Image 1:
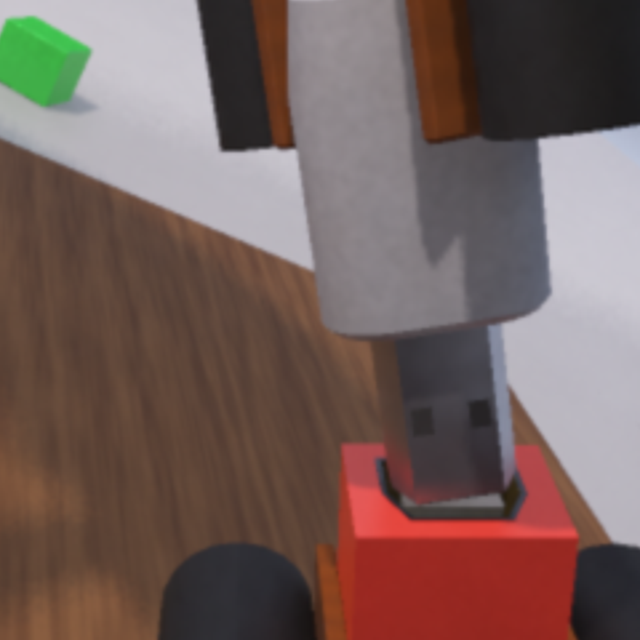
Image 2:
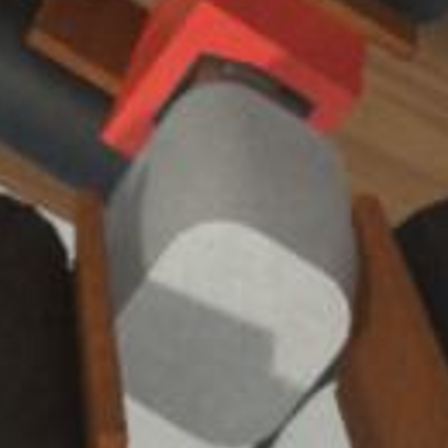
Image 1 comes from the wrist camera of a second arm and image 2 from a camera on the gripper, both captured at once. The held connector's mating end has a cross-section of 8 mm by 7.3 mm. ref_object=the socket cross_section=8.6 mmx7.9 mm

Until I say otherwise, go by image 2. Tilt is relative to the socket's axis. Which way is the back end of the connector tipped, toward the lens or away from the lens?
Toward the lens
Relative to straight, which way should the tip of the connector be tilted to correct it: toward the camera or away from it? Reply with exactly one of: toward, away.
toward
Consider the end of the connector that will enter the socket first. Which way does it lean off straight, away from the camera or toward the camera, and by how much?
Away from the camera, 8°
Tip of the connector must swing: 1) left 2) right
2
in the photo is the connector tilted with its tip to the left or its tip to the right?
left
